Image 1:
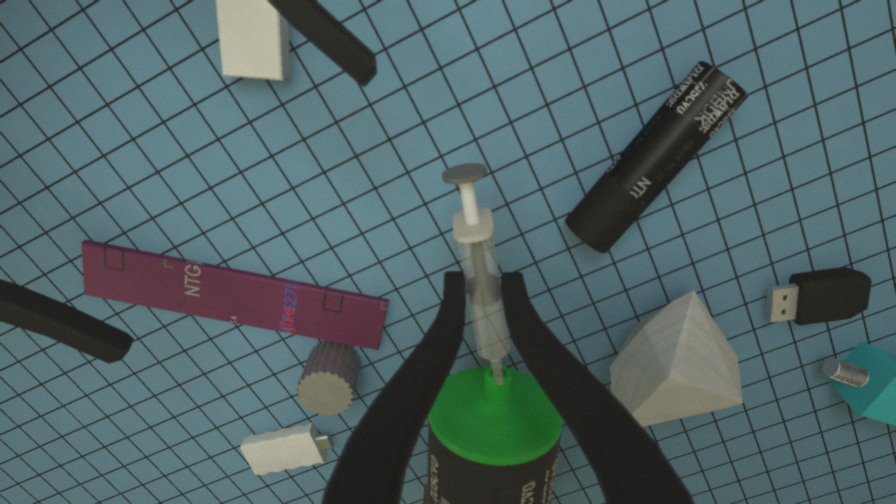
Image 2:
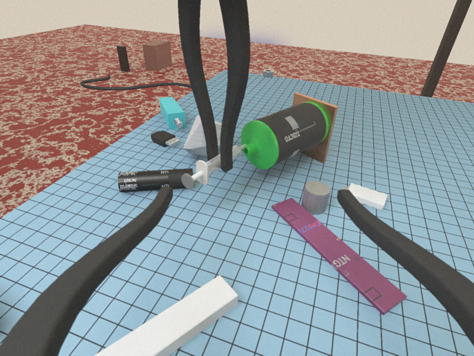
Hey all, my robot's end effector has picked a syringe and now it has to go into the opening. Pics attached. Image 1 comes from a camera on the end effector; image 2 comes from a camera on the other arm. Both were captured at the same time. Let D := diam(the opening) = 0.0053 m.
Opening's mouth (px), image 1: (498, 372)
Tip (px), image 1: (499, 382)
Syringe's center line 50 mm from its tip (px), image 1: (476, 243)
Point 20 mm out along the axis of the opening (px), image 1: (502, 321)
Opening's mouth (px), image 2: (245, 150)
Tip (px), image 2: (245, 145)
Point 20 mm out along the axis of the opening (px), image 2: (228, 158)
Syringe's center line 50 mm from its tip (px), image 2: (207, 169)
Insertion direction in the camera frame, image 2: [0.74, -0.36, 0.56]
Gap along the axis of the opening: 0.4 mm
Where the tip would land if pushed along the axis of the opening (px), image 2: (246, 145)
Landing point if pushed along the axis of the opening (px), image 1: (499, 383)
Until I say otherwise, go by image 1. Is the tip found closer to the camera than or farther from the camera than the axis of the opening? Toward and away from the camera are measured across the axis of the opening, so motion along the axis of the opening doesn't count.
Closer
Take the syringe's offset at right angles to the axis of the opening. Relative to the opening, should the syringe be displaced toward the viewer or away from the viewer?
Away from the viewer
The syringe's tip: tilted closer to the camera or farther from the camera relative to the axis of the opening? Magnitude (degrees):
Farther, 2°
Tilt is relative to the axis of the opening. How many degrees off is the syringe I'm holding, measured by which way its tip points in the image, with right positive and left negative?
11°
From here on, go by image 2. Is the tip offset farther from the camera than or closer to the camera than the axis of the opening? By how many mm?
Closer, 3.5 mm
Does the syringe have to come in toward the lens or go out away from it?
out
